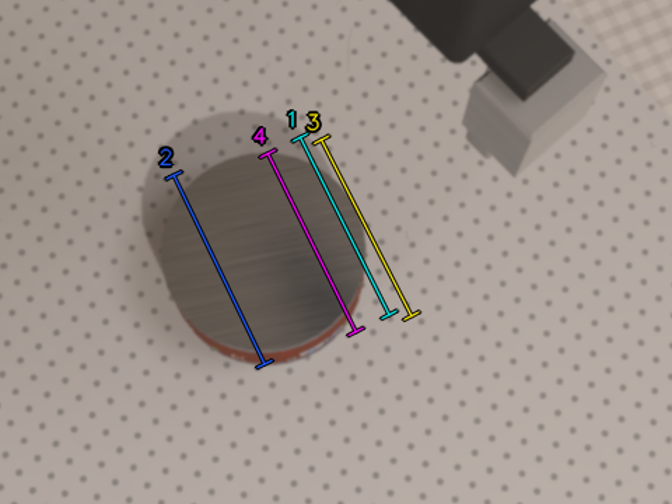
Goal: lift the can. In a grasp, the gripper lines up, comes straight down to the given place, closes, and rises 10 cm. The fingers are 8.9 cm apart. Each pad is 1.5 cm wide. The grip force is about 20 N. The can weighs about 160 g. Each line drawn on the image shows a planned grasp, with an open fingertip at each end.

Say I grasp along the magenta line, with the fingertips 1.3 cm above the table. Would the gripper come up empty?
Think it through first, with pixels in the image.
Open fingertips: [267, 153] and [355, 331]
Way in: clear.
The fingers overlap it by 2.2 cm from their tips.
Width at the pads: 7.9 cm
Once gripped, the pads press on it about 10° from head-on.
Weight: about 160 g
Center of mass: [265, 261], 2.2 cm horizontally from the middle of where it's gripped
The pads can hold that.
Answer: No
